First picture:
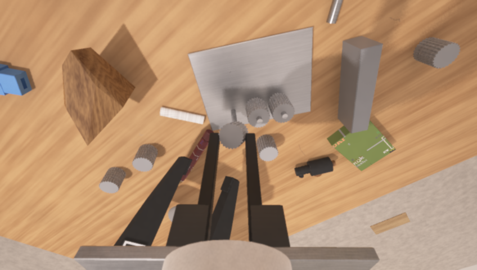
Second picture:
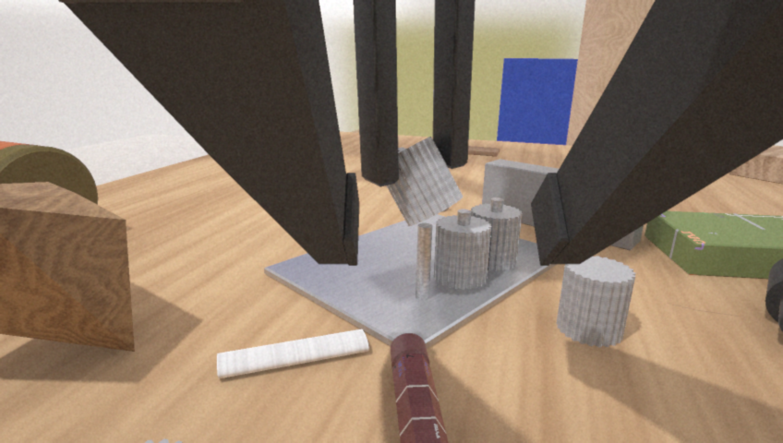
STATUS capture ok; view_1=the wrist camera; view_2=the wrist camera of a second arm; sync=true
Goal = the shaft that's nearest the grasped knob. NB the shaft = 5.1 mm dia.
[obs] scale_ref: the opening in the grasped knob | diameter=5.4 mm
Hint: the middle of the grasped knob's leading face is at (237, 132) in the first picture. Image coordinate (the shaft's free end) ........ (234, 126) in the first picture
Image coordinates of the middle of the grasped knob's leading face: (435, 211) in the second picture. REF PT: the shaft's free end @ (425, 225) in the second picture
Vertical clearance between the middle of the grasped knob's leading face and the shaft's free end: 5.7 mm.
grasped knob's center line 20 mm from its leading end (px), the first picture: (231, 135)
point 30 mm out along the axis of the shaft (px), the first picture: (237, 147)
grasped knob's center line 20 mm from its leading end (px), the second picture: (406, 158)
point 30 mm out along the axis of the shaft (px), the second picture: (428, 137)
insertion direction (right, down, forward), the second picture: [-0.01, 0.94, 0.33]
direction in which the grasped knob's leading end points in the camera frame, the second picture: [0.48, 0.87, 0.08]
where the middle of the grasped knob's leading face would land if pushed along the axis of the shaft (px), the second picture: (434, 227)
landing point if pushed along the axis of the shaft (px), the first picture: (236, 129)

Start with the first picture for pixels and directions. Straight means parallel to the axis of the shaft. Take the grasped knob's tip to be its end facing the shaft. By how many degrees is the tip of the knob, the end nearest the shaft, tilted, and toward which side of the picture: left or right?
13.8° to the right

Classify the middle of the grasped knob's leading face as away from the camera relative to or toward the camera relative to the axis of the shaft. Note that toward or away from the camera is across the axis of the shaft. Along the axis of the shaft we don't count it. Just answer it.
away

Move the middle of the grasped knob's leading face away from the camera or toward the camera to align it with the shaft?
toward

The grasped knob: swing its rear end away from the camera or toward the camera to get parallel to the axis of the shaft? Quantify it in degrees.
away, 29.7°

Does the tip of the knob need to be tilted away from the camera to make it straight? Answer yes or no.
no

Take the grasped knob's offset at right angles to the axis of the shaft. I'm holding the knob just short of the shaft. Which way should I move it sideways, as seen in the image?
Left.

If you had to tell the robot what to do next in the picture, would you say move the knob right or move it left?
I'd say move it left.

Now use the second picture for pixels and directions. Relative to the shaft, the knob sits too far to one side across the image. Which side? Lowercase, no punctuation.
right

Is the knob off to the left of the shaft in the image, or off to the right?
It's off to the right.
